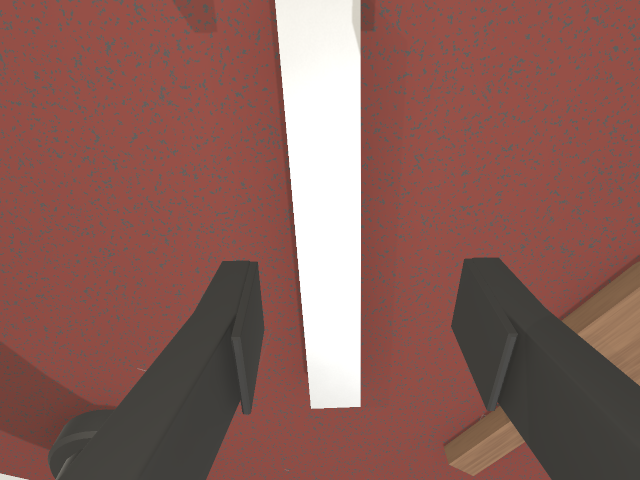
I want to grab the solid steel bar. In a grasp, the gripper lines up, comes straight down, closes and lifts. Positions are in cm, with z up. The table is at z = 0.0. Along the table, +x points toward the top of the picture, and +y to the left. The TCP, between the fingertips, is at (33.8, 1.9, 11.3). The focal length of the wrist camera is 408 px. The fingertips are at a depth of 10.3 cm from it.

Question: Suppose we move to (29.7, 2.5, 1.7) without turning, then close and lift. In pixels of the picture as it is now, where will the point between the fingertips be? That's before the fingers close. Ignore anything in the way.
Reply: (325, 244)

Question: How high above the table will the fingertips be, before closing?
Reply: 1.7 cm

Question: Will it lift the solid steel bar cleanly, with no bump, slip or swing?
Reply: Yes
